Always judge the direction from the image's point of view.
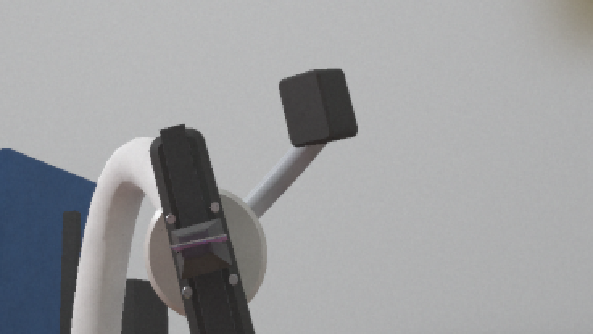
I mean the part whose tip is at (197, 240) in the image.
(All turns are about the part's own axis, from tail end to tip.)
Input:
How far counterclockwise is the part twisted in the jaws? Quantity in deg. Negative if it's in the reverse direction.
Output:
-3
